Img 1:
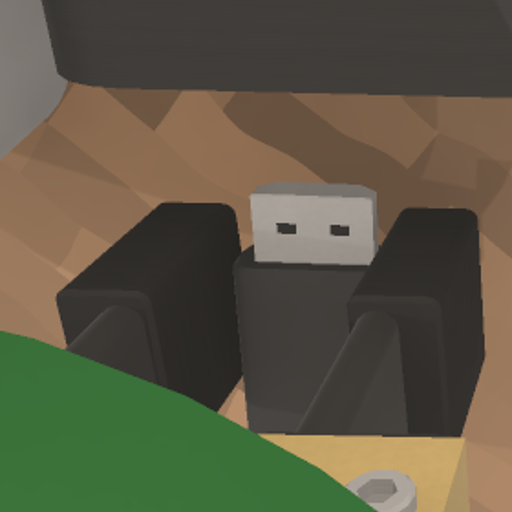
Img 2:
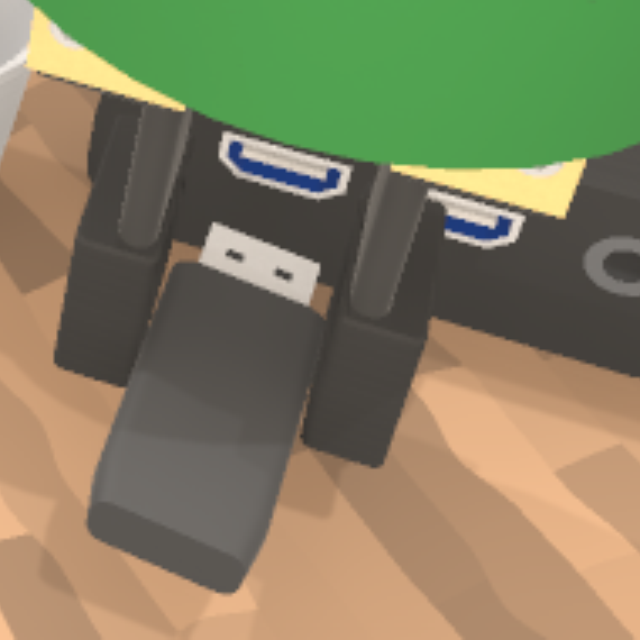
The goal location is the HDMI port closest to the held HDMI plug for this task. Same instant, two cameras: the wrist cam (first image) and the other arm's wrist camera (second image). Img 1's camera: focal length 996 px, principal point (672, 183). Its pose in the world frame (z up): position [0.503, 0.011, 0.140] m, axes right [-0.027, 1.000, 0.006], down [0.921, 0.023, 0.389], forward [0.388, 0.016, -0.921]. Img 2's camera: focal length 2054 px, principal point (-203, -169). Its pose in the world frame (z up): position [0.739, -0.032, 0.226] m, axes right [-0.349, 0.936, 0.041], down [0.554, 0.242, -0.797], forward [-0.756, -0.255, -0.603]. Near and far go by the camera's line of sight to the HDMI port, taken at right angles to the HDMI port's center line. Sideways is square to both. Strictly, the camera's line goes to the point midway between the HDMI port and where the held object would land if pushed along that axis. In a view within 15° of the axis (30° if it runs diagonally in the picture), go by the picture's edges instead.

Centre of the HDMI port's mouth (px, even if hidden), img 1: (299, 61)
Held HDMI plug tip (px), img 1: (315, 189)
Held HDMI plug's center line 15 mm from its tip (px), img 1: (322, 299)
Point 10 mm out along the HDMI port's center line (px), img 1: (309, 143)
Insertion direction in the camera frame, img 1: [0.03, -0.92, -0.39]
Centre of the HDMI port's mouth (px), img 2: (282, 168)
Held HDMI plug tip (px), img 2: (262, 253)
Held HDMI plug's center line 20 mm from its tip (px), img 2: (224, 368)
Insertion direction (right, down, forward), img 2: [0.35, -0.55, 0.76]
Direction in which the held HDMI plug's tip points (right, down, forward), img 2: [0.40, -0.53, 0.75]
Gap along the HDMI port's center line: 15.9 mm
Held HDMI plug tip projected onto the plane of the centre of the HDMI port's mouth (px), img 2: (283, 168)
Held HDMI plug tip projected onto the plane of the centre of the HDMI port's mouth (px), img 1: (300, 61)
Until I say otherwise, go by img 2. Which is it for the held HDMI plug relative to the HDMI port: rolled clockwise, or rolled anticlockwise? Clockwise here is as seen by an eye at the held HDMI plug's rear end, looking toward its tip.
Clockwise
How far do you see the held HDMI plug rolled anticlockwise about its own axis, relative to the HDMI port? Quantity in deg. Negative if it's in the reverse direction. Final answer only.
-4
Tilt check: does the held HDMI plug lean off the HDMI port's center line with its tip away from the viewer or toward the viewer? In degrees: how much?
Away, 1 degree
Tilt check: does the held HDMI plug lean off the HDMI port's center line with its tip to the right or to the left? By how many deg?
Right, 3 degrees
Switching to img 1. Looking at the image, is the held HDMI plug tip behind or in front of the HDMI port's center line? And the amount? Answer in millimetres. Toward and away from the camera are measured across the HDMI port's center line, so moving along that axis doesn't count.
In front, 0.1 mm
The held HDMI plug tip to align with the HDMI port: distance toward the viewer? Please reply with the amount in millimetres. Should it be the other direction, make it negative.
-0.1
